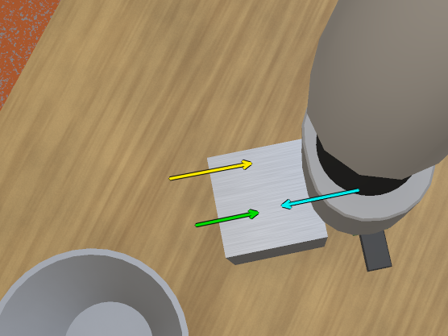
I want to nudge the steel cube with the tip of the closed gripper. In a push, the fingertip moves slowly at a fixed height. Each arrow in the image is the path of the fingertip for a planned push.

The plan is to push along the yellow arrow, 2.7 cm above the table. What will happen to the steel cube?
It slides, and turns clockwise by about 20° (seen from above).
